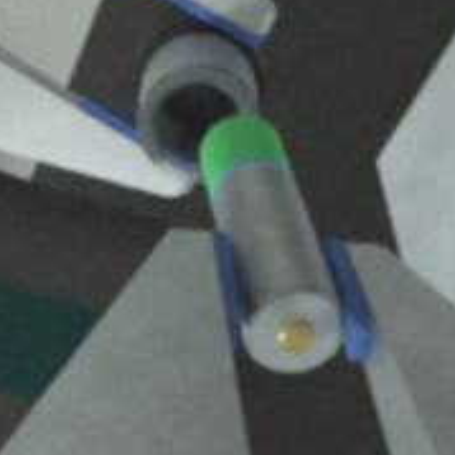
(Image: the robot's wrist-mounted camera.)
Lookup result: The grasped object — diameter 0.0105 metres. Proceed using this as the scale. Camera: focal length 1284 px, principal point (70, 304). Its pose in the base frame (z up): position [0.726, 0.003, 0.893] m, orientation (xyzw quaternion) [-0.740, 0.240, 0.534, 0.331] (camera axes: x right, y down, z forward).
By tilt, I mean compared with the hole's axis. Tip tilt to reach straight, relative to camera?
8.1° away from the camera.
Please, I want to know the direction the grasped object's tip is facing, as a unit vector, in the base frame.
[-0.17, 0.98, -0.04]
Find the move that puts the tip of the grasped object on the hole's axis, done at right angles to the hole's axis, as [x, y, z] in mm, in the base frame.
[-2.0, 0.4, 4.9]
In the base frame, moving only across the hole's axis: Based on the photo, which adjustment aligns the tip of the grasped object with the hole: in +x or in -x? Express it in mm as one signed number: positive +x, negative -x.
-2
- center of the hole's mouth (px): (198, 125)
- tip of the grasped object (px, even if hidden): (240, 151)
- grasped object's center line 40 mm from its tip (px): (289, 312)
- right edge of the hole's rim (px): (241, 122)
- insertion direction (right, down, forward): [0.08, -0.41, 0.91]
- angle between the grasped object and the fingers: 6.6°
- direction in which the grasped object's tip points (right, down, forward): [-0.02, -0.53, 0.85]
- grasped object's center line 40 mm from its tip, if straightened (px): (254, 267)
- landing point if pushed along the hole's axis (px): (237, 124)
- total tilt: 9.4°
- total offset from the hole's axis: 5 mm
